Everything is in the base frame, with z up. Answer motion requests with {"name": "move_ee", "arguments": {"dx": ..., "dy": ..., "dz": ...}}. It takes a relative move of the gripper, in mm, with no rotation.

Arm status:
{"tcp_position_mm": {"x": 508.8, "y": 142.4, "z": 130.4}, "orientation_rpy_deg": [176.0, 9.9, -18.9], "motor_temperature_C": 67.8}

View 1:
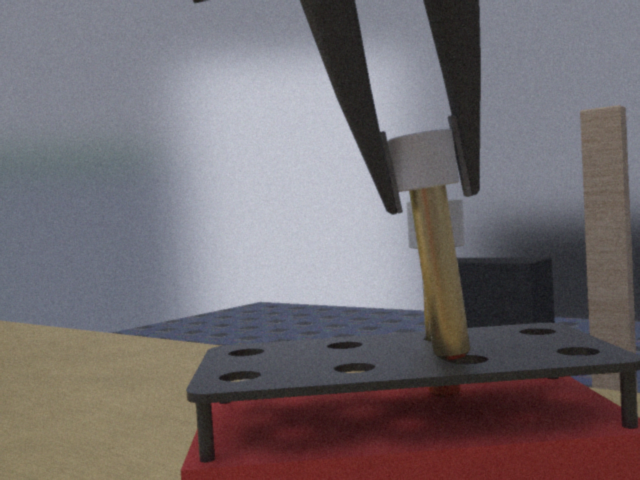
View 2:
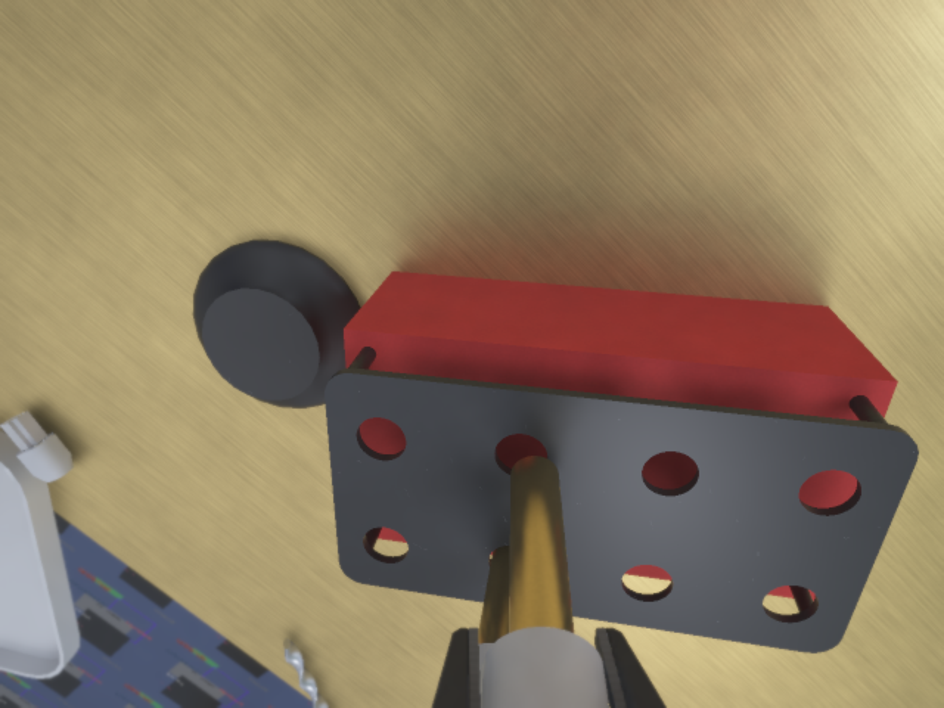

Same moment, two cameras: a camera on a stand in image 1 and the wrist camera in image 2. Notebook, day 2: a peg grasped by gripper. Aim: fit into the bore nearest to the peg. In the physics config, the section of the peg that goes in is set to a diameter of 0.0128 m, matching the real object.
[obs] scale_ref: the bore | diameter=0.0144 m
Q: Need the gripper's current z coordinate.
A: 130.4
